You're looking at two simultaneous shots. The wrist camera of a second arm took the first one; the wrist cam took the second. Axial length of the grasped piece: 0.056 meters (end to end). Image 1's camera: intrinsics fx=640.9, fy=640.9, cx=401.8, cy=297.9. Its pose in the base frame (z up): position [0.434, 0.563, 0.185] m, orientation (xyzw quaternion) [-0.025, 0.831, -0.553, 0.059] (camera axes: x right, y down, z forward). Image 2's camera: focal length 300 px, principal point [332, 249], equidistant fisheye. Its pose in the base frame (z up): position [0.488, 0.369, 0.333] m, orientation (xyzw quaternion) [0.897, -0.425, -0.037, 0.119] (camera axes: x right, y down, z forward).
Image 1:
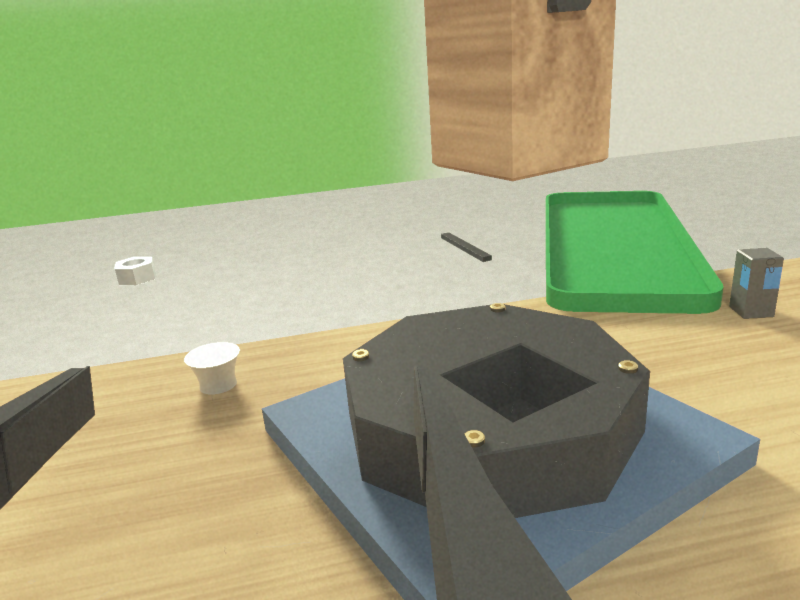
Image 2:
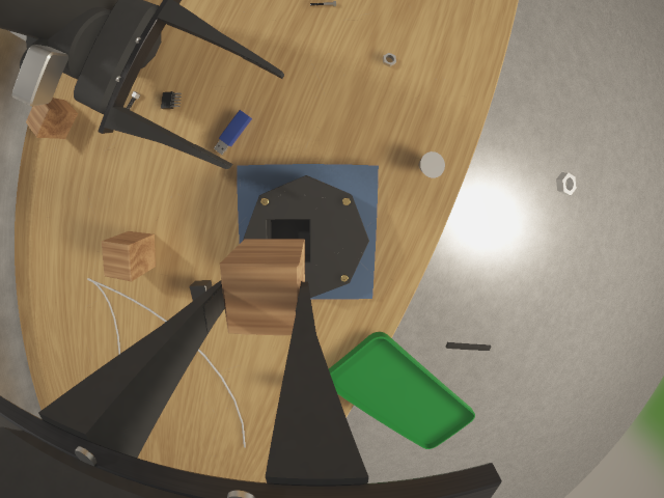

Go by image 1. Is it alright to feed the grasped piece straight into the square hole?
Yes. It's lined up and straight, so push it straight in.
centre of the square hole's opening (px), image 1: [517, 378]
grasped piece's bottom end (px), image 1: [517, 164]
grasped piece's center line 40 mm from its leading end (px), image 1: [517, 28]
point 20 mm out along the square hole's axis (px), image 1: [517, 328]
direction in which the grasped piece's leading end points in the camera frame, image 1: [0.07, 0.93, 0.37]
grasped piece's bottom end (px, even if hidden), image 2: [275, 267]
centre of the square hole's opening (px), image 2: [288, 241]
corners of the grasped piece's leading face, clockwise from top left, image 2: [247, 240], [302, 240], [303, 292], [250, 292]
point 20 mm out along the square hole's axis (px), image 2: [285, 246]
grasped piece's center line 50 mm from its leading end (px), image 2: [262, 297]
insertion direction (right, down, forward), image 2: [-0.04, -0.25, 0.97]
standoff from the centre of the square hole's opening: 78.4 mm
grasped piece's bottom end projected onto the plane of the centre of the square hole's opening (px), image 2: [287, 241]
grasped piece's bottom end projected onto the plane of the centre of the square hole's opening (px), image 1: [517, 378]
